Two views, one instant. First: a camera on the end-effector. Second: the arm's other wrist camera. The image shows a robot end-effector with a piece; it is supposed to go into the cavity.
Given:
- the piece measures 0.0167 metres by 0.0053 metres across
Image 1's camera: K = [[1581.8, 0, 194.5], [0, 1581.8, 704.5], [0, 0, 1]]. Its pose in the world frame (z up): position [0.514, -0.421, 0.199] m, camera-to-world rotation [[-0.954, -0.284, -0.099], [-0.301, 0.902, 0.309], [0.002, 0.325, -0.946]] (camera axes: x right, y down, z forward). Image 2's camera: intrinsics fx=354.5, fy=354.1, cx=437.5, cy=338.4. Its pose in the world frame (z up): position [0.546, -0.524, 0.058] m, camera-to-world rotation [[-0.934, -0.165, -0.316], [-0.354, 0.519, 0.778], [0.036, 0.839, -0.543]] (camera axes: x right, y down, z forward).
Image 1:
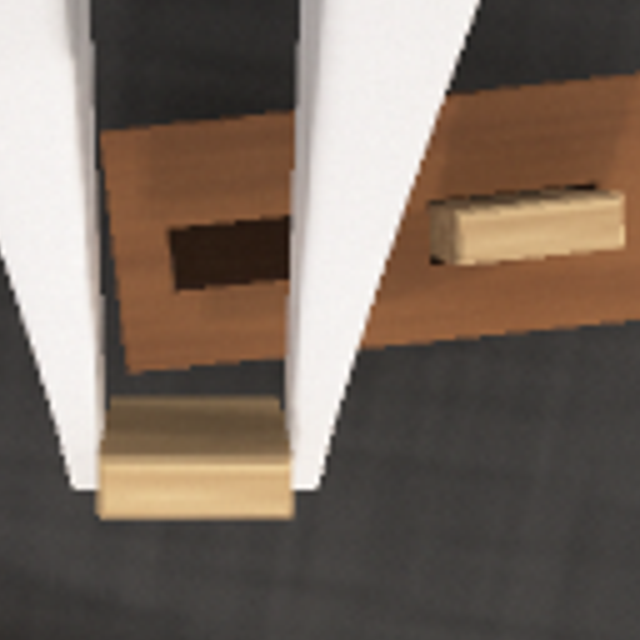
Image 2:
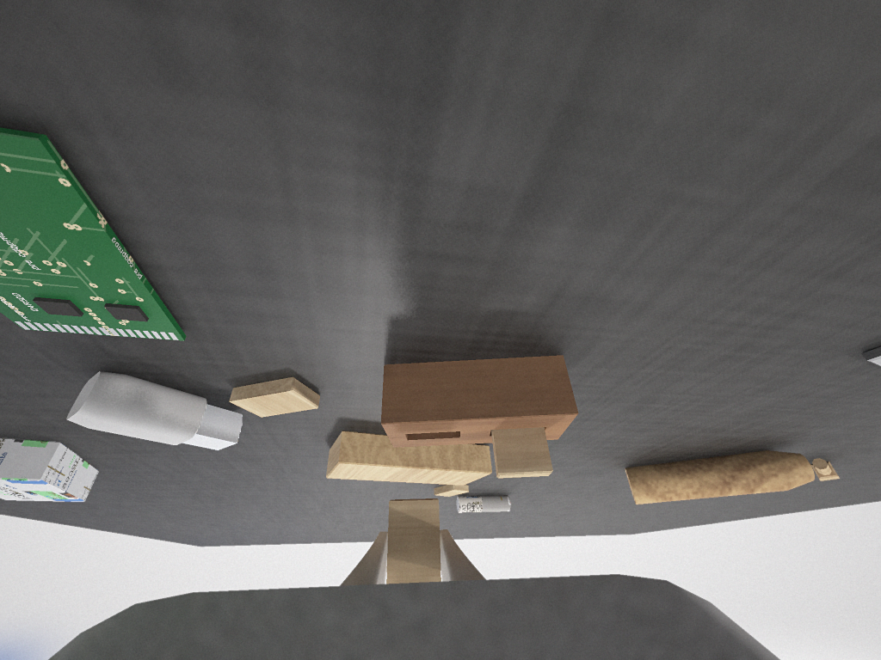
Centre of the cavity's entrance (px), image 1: x=253, y=251
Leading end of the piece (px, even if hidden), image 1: x=194, y=422
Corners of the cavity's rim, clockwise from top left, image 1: x=166, y=228, x=334, y=210, x=338, y=274, x=173, y=292
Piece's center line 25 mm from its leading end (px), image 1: x=195, y=485
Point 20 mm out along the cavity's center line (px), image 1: x=260, y=262
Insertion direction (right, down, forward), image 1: [0.00, -0.32, 0.95]
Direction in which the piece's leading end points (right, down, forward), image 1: [0.00, -0.38, 0.92]
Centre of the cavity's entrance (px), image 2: x=433, y=435
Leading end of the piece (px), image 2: x=414, y=499
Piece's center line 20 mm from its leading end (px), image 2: x=413, y=568
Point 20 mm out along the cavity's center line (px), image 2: x=434, y=500
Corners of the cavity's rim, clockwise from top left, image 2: x=404, y=434, x=460, y=431, x=460, y=437, x=407, y=440
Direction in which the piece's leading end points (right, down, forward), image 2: [-0.03, -0.87, 0.49]
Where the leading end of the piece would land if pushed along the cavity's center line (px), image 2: x=414, y=449
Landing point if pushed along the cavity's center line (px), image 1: x=194, y=398
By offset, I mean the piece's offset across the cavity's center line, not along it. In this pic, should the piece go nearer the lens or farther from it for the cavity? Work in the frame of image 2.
Nearer
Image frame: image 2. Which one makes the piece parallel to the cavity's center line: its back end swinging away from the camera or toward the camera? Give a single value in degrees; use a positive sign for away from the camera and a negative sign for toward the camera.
-3
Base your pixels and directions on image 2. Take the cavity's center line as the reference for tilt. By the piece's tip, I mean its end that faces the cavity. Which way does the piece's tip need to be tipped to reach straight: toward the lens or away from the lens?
Away from the lens, by 3°.
